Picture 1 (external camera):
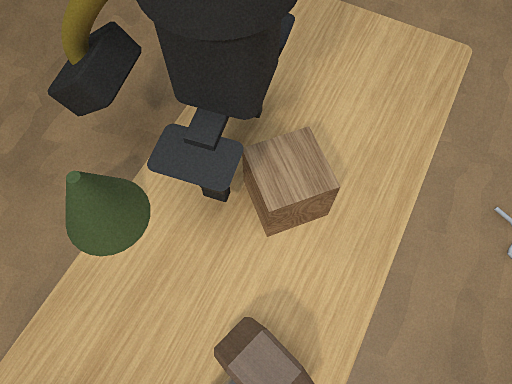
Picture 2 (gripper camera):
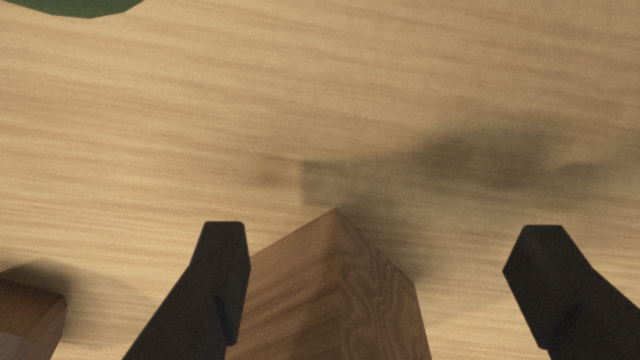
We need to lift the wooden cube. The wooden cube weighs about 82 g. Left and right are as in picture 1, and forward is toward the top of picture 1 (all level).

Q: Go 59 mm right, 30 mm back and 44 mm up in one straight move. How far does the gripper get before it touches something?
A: About 30 mm
